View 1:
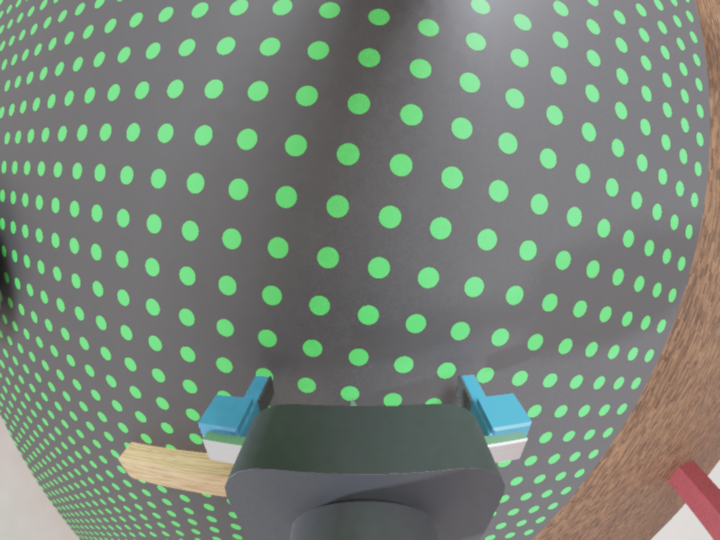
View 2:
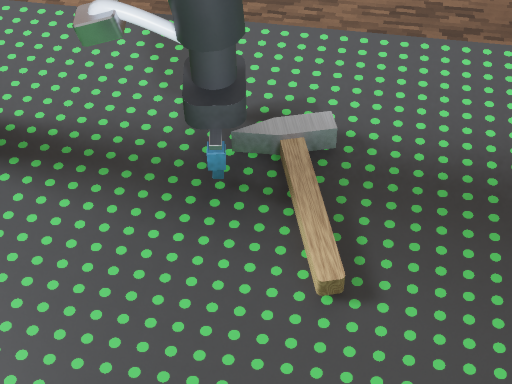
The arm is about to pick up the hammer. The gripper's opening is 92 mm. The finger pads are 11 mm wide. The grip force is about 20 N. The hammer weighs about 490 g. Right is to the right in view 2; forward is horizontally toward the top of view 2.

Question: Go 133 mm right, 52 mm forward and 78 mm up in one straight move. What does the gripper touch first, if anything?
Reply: Nothing
